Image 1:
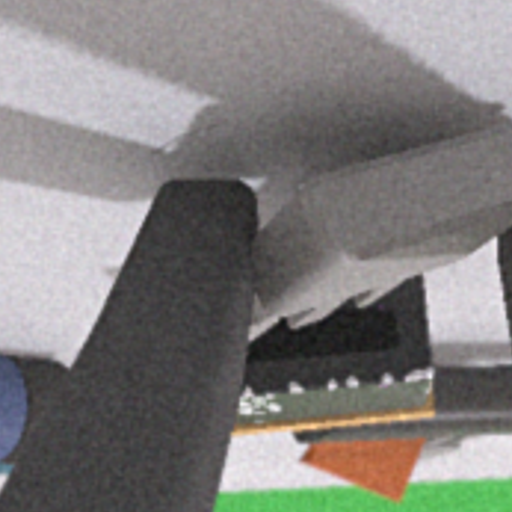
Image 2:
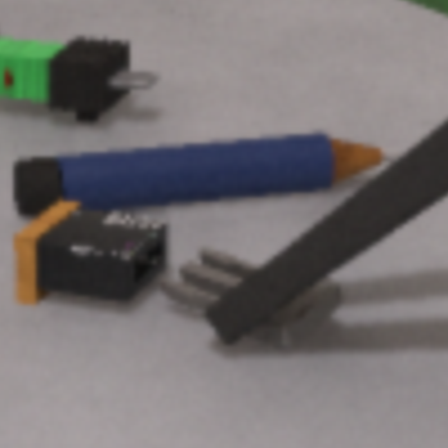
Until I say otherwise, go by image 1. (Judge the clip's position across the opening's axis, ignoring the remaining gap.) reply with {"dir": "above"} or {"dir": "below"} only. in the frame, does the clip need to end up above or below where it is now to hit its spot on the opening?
{"dir": "below"}
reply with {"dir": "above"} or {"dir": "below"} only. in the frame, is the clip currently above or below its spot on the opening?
{"dir": "above"}
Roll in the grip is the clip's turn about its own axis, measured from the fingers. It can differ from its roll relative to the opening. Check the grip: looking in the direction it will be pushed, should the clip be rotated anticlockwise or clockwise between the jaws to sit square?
It should be rotated clockwise between the jaws.
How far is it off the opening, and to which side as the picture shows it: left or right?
1.6 mm to the left
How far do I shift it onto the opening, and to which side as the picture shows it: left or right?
1.6 mm to the right
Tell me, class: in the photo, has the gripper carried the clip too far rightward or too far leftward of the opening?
It has carried it too far leftward.
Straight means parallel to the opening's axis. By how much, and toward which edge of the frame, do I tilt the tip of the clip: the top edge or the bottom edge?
3° toward the top edge
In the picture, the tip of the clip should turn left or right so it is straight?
right
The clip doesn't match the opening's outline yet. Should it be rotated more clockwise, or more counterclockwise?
It should be rotated more clockwise.
